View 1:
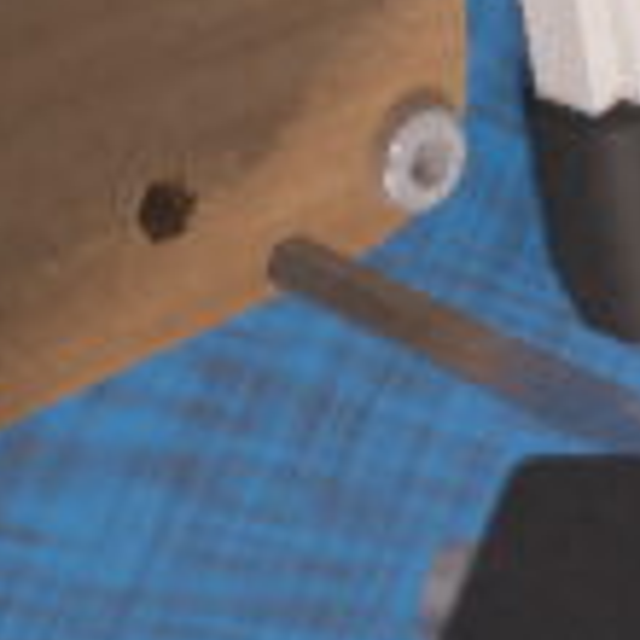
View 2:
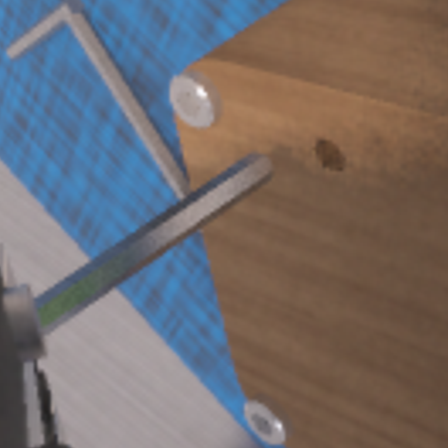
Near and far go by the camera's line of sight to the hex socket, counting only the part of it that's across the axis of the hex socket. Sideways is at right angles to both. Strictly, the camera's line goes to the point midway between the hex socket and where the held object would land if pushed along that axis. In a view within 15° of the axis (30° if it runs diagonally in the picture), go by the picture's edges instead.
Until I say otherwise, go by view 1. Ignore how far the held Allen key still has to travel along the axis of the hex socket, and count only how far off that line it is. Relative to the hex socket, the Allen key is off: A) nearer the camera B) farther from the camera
B
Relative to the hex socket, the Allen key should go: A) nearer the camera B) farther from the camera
A
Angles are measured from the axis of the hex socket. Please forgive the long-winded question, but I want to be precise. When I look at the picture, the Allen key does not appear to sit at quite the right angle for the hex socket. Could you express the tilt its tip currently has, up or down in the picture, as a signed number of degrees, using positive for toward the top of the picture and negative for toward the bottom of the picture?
+2°
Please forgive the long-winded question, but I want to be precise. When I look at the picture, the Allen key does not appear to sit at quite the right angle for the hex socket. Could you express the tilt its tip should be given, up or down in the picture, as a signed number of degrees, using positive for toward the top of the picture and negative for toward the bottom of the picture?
-2°
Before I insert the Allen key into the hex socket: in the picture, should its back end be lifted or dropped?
Lifted
